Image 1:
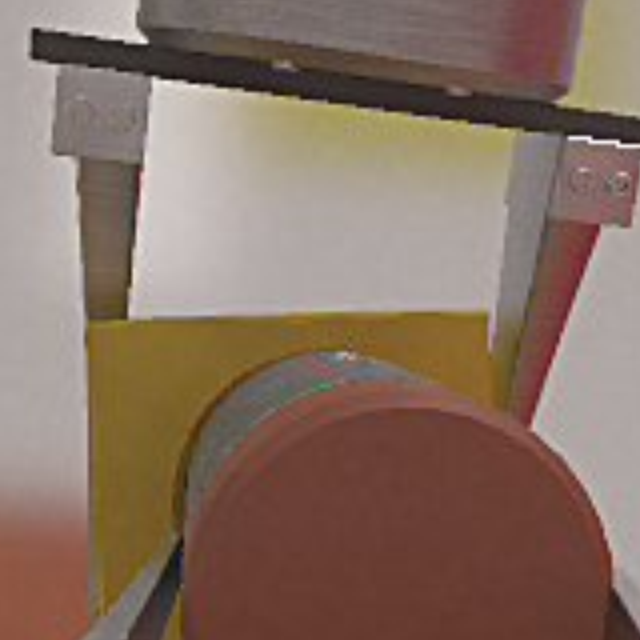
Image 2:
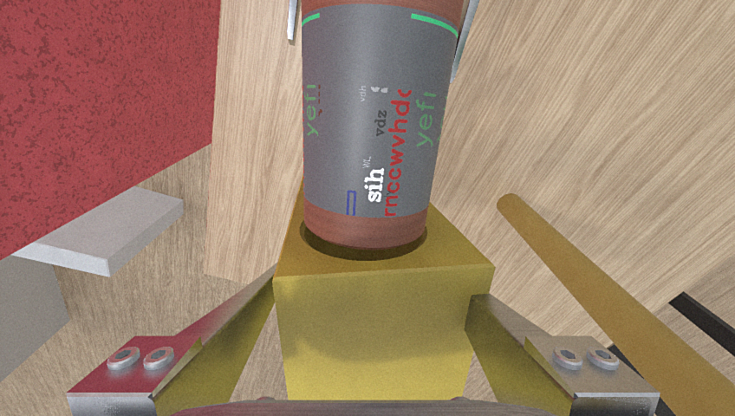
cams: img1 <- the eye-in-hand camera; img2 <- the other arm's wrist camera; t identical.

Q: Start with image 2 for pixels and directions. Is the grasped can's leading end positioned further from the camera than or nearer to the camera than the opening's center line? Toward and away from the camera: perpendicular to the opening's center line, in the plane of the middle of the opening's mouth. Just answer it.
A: nearer
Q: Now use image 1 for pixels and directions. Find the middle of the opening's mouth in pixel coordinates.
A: (323, 500)
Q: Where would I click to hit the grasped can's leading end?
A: (326, 485)
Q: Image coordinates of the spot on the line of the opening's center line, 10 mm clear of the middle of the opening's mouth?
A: (331, 508)
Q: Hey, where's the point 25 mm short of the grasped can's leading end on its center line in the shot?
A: (340, 509)
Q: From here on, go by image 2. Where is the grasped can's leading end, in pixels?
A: (364, 221)
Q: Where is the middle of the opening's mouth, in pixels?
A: (363, 225)
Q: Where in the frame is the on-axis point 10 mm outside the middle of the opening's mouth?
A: (364, 205)
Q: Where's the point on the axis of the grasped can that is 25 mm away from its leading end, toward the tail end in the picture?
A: (368, 167)
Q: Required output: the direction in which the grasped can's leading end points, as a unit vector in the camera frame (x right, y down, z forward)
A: [-0.07, 0.93, 0.36]
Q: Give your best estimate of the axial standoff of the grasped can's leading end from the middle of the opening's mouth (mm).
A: 3.4
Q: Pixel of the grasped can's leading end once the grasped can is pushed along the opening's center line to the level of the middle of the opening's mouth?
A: (364, 228)
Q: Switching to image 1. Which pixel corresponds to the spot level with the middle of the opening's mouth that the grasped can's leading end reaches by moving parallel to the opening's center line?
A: (323, 482)
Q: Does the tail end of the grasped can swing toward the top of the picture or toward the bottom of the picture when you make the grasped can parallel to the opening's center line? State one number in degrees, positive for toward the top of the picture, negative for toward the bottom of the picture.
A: 1
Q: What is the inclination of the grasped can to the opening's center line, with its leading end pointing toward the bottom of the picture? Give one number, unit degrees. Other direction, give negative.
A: -1
